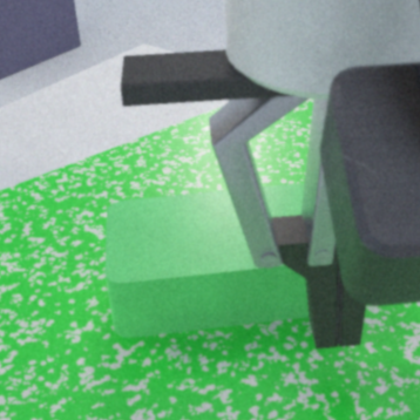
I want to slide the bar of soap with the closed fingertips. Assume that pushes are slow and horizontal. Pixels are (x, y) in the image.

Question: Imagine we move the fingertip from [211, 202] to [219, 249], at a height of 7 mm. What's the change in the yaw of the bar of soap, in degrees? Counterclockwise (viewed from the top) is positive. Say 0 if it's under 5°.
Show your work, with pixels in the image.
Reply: In the image, it goes mostly down.
The center of mass is at [220, 255]. Projected to the push's height, it's at [221, 266].
The push's line passes through the center of mass.
Pushing down, through the center of mass, slides it with almost no turn.
Answer: 0
